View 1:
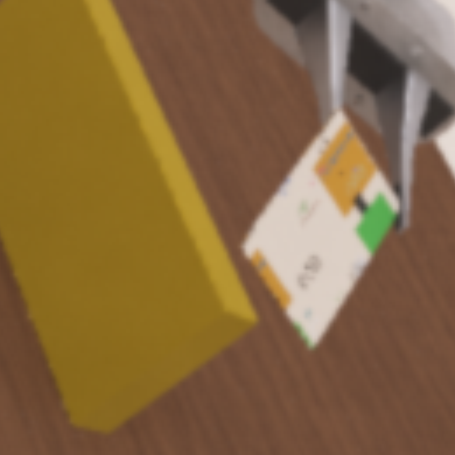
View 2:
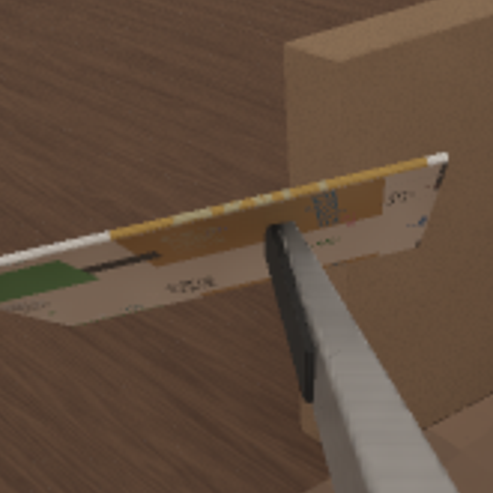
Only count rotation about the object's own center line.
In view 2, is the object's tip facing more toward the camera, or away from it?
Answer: Away
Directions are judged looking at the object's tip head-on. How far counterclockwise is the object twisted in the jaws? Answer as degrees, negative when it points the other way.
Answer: -12
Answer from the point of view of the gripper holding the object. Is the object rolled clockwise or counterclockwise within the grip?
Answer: Counterclockwise
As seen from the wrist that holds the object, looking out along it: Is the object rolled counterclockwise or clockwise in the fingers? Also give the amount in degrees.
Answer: Counterclockwise, 12 degrees
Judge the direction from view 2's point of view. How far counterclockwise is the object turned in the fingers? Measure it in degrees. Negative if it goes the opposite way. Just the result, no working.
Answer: 12
